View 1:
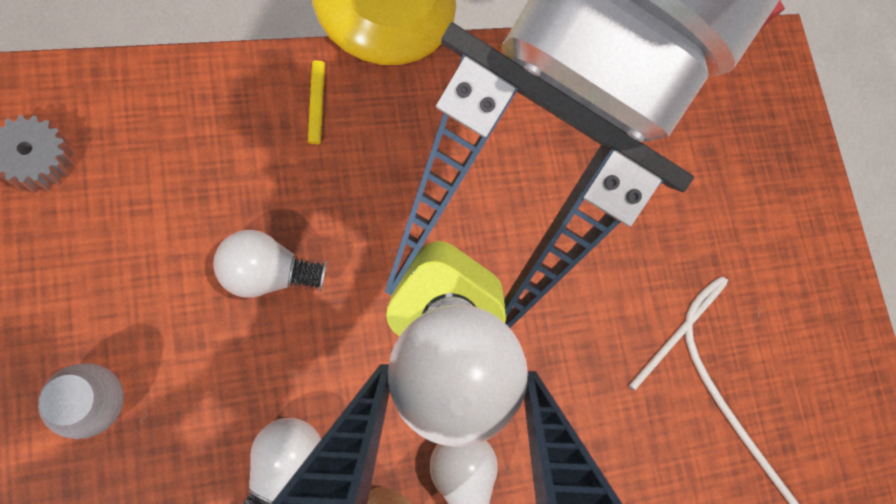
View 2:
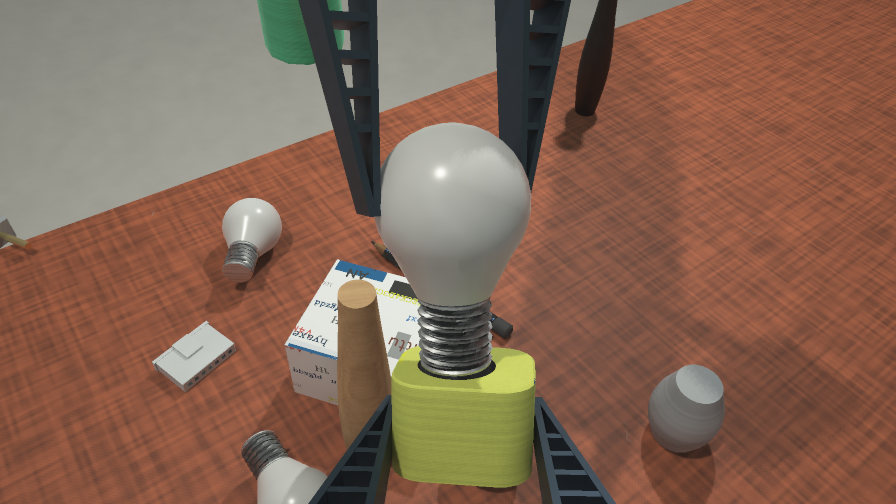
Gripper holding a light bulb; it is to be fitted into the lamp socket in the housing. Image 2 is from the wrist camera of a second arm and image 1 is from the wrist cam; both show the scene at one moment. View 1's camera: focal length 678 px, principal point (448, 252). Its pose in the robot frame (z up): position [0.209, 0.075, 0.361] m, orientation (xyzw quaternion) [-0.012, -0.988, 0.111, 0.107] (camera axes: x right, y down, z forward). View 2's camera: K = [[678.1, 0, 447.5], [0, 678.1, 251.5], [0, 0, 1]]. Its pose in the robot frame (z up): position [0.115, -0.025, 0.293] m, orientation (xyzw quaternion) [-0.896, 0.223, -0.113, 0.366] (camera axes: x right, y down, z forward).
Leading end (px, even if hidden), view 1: (451, 322)
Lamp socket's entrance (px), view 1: (450, 321)
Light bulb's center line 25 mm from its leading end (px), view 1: (455, 354)
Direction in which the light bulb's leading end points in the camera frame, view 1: [-0.03, -0.24, 0.97]
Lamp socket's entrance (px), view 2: (456, 364)
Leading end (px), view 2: (455, 361)
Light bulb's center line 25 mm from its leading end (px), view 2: (453, 258)
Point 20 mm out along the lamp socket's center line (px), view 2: (458, 280)
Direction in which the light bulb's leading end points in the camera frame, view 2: [0.03, 0.96, 0.29]
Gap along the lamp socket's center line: 1 mm
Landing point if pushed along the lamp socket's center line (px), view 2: (455, 365)
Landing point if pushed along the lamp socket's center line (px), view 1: (451, 321)

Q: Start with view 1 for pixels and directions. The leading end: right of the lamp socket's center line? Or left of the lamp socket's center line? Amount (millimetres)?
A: 0 mm

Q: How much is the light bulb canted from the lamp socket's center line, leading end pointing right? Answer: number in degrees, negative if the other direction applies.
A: -4

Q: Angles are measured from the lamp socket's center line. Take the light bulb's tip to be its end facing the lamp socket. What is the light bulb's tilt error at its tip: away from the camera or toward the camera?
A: The tip is off by 4° away from the camera.

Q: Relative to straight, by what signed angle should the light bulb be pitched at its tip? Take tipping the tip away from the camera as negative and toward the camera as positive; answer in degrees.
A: +4°

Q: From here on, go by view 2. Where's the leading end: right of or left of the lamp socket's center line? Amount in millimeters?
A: 0 mm

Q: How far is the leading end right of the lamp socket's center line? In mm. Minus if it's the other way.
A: 0
